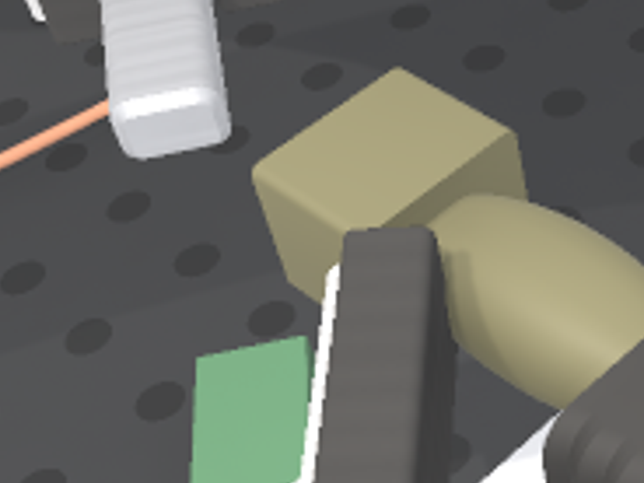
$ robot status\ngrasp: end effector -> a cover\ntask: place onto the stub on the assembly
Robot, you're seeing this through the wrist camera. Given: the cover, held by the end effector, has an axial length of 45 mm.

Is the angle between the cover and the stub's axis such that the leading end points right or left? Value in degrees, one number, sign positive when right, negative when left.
-32
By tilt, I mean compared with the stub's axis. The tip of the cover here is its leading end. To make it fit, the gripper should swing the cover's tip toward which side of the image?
Right
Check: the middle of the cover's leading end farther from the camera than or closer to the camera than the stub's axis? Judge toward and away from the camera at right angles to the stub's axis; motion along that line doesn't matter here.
Closer
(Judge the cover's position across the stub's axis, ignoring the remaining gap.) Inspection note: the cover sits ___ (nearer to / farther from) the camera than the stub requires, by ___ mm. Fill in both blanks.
Nearer to, 0.9 mm
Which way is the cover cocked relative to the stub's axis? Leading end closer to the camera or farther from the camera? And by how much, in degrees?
Farther, 9 deg
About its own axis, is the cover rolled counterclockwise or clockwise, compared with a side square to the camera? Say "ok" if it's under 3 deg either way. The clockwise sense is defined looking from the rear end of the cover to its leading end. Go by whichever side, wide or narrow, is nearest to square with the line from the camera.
Clockwise
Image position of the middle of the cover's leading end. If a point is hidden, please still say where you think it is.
(343, 175)
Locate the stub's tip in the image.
(172, 130)
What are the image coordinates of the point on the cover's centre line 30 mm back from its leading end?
(635, 359)
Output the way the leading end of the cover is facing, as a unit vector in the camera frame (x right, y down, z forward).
[-0.74, -0.47, 0.49]
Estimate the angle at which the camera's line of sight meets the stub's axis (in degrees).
41 deg
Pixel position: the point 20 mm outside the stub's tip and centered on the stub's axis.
(194, 321)
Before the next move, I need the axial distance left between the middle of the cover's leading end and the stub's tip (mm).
8.4 mm
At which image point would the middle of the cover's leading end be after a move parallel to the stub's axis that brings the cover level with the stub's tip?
(328, 103)
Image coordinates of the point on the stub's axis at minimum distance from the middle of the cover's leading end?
(180, 205)
